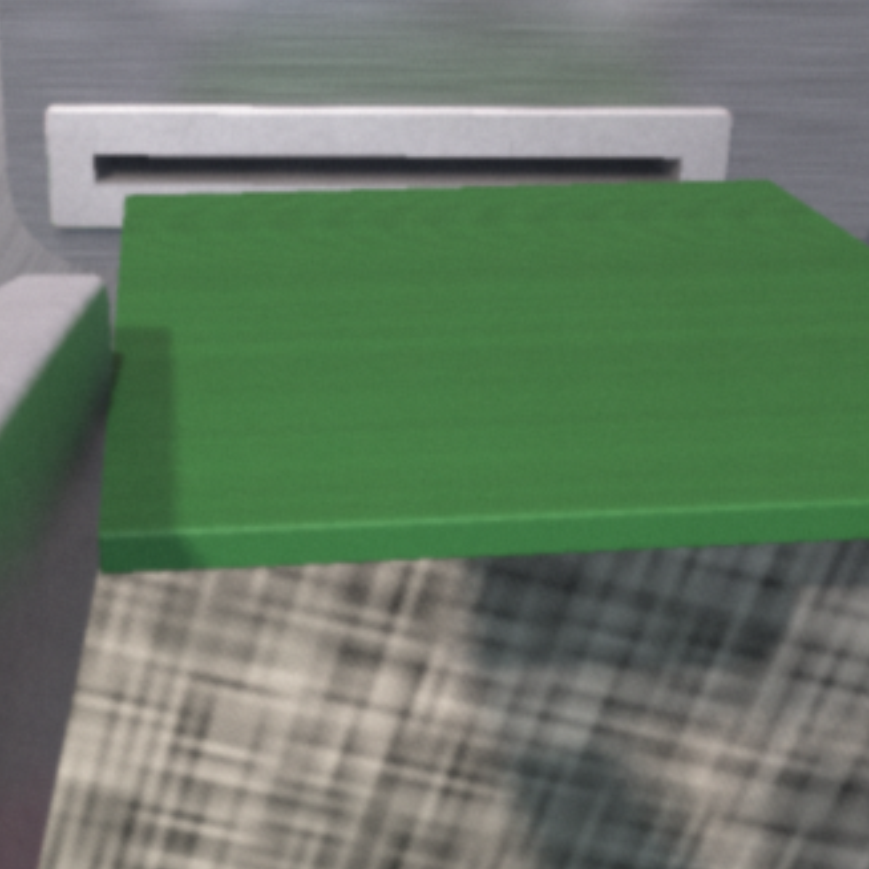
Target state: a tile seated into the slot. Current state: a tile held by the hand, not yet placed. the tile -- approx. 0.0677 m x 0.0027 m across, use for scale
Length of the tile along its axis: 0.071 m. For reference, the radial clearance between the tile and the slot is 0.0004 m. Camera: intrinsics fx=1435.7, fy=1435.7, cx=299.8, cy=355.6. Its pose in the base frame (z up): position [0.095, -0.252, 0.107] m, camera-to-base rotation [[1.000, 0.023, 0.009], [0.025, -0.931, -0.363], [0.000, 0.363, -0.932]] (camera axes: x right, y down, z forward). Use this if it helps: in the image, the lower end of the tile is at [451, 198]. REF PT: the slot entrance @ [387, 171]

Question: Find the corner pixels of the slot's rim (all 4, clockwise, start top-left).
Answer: [92, 154], [682, 157], [679, 187], [94, 184]

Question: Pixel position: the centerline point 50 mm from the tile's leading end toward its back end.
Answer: [582, 389]

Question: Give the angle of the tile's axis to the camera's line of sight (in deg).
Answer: 19.5°

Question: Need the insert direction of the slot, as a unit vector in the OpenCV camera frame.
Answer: [0.00, -0.36, 0.93]

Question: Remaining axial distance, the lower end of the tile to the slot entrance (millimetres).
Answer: Hard to tell when looking along the axis: roughly 4 to 21 mm. A side view would settle it.

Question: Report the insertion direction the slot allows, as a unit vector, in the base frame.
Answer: [0.00, 0.00, -1.00]

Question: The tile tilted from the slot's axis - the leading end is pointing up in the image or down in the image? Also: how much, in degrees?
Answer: Up, 0.8°

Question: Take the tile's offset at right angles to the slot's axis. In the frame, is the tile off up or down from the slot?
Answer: up

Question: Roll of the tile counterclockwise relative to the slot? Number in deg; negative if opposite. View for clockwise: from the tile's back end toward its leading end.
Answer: 0.3

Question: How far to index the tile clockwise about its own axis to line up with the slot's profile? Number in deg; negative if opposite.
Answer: 0.3

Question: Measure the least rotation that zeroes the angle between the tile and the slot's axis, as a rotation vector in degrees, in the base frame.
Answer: [-1, -5, 0]

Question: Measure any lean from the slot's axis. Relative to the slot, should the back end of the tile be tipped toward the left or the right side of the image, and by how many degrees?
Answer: Toward the left side, 5.2 degrees

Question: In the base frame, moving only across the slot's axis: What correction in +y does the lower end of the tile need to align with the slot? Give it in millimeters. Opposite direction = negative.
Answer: -1.8

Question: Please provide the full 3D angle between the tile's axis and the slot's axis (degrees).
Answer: 5.3°
